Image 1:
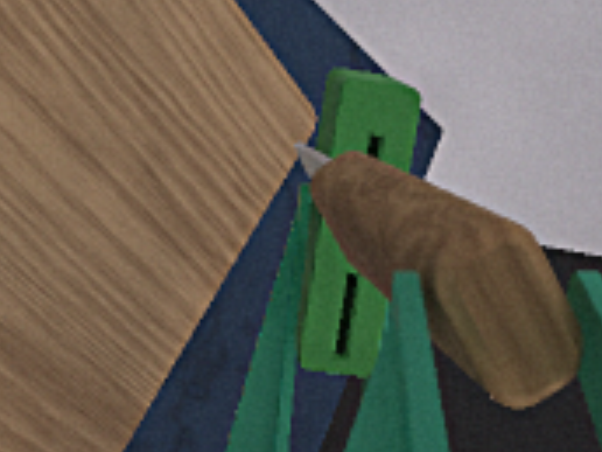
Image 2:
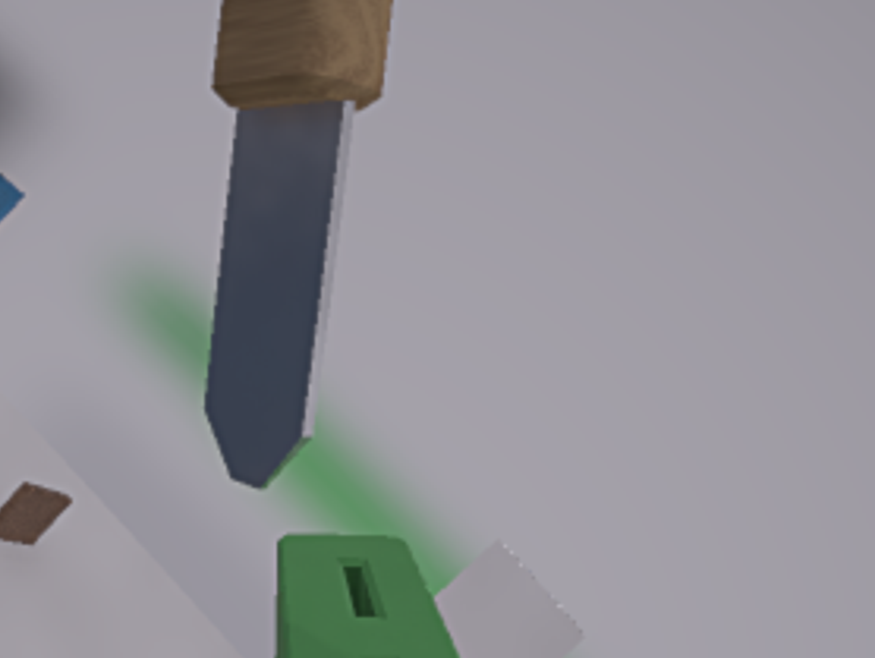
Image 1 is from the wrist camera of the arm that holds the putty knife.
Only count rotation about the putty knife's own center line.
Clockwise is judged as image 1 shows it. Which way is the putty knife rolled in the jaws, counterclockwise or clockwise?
counterclockwise

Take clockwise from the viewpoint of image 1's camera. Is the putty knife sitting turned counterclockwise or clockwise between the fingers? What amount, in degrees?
29 deg counterclockwise

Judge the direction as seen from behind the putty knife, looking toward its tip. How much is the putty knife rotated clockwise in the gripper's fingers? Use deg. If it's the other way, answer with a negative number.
-29
